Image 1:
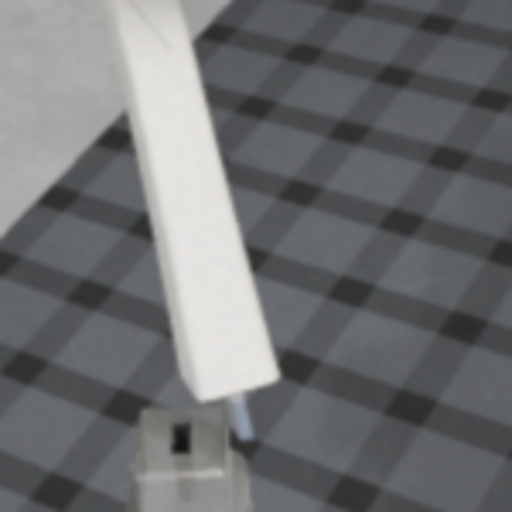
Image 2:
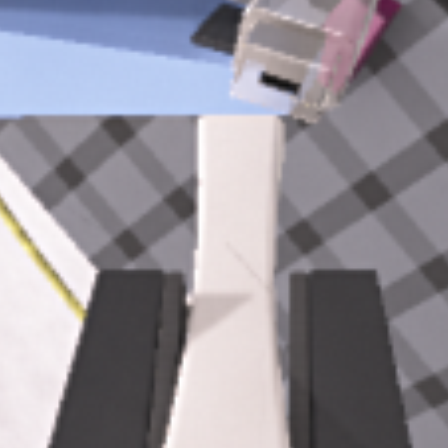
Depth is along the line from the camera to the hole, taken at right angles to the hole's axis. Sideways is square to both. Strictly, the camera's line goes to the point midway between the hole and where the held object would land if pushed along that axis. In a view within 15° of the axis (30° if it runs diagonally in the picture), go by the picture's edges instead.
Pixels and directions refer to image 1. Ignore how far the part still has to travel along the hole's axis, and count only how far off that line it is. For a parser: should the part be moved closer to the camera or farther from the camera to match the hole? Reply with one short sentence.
It should be moved farther from the camera.
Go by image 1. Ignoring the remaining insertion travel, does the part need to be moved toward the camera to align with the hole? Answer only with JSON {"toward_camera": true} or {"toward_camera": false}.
{"toward_camera": false}
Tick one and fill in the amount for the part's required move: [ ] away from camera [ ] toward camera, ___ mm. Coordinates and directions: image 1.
Away from camera, 3.3 mm
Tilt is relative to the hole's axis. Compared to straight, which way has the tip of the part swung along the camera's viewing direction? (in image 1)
Toward the camera
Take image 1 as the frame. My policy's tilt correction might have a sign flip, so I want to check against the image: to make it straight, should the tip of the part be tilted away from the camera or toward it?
The tip should be tilted away from the camera.
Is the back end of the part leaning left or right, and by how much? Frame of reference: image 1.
Left, 8.1°
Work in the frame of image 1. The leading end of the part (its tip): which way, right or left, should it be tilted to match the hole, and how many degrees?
Left, 8.1°
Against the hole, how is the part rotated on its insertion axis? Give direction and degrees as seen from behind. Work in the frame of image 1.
Anticlockwise 13.4°
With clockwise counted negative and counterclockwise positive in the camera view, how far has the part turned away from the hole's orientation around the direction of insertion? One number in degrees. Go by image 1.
+13.4°
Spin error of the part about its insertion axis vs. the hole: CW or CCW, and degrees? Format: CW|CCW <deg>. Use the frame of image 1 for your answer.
CCW 13.4
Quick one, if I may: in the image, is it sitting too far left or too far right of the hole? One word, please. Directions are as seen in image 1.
right
